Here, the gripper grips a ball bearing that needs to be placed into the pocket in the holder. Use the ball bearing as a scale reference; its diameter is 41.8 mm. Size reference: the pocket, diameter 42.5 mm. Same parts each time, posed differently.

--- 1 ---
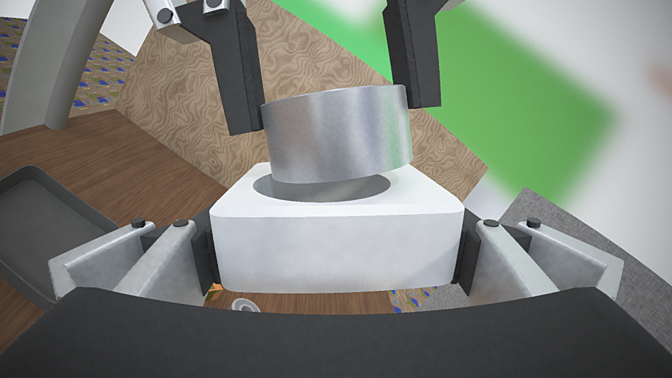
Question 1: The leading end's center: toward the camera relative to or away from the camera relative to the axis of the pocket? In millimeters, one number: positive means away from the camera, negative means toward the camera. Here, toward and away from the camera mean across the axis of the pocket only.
-2.3

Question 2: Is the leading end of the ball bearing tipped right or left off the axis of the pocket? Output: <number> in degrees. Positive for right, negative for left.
8

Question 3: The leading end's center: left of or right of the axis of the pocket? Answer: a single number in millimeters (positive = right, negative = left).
6.2

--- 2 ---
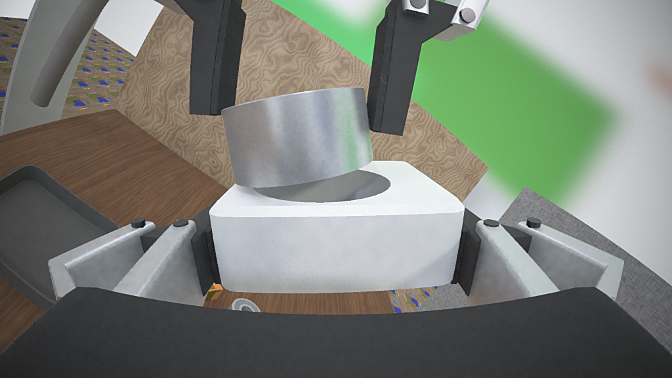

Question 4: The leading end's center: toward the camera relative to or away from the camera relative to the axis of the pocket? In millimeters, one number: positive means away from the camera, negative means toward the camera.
-1.6

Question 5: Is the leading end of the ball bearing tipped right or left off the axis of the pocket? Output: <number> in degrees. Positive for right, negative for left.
8

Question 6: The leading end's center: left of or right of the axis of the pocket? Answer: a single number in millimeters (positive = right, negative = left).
-5.5

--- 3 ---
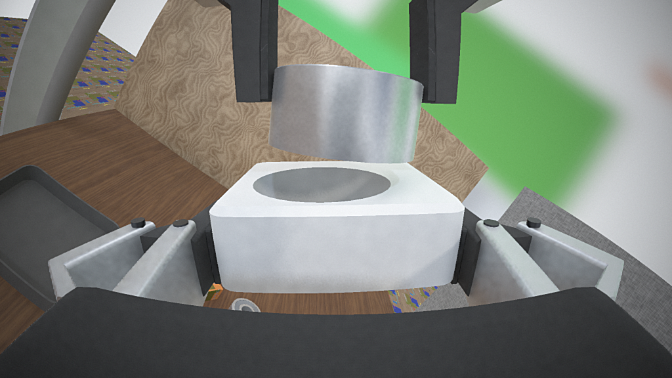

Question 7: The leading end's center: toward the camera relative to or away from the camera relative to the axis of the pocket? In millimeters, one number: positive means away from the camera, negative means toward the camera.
-3.8

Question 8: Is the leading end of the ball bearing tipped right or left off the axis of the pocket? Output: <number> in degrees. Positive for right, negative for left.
-6

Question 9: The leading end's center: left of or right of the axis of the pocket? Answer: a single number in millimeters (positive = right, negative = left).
5.9

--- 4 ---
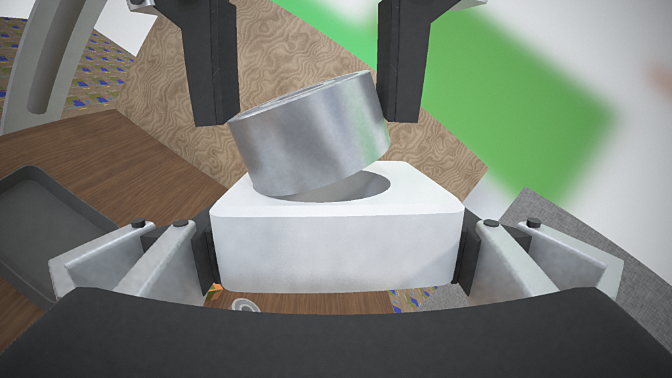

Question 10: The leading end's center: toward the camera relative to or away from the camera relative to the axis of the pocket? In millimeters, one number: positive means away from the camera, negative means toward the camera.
-3.3

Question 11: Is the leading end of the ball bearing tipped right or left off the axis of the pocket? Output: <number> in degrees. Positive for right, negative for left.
19

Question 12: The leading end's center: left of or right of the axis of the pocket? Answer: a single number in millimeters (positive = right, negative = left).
-0.1

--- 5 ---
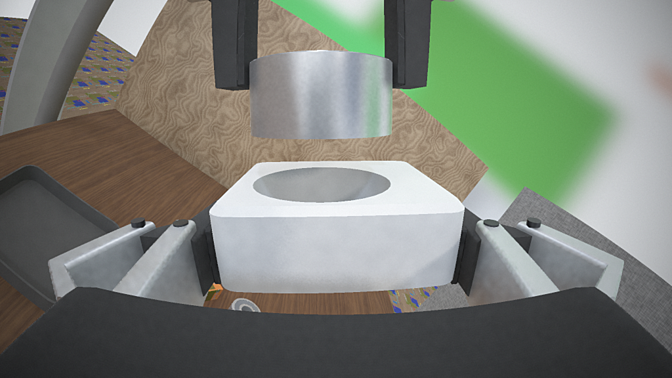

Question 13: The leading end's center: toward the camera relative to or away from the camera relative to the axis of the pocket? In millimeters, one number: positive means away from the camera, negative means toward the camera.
0.0

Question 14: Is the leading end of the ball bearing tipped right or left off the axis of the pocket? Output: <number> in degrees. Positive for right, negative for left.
0

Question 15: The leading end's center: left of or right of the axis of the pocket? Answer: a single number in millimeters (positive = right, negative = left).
0.0

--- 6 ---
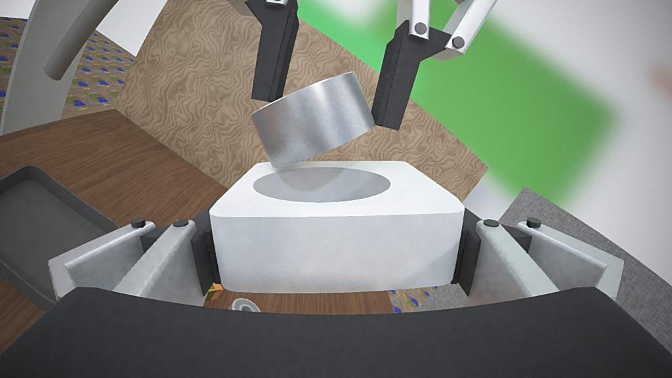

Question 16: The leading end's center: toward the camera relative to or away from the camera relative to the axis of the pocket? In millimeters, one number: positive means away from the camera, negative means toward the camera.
22.5

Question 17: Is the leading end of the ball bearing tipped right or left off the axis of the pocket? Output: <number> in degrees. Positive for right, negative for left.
22

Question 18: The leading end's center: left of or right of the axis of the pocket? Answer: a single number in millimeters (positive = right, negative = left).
0.6

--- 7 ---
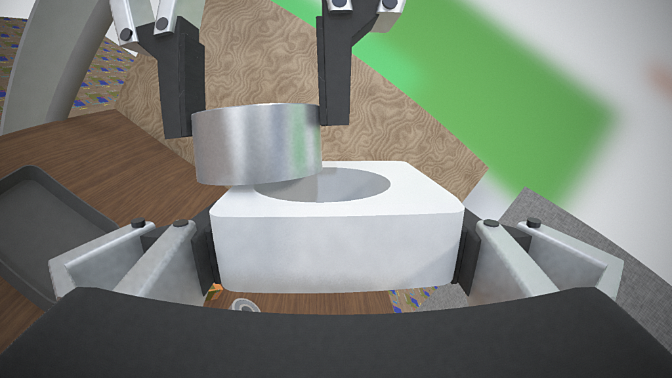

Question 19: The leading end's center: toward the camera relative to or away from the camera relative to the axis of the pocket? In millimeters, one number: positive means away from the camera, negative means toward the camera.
7.9

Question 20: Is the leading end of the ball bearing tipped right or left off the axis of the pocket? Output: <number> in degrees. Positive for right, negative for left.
2

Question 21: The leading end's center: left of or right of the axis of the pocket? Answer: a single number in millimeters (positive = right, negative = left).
-19.8

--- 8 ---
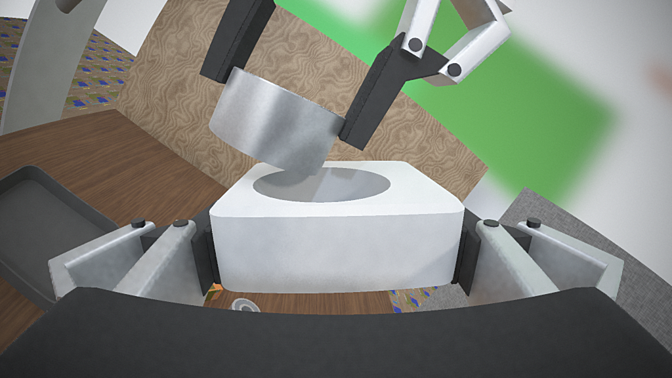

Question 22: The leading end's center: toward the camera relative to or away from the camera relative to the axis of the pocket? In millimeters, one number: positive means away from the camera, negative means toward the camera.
13.9

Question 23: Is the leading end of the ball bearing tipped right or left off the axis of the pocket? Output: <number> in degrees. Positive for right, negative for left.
-27

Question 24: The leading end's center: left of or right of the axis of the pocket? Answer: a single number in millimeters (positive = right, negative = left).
-18.2
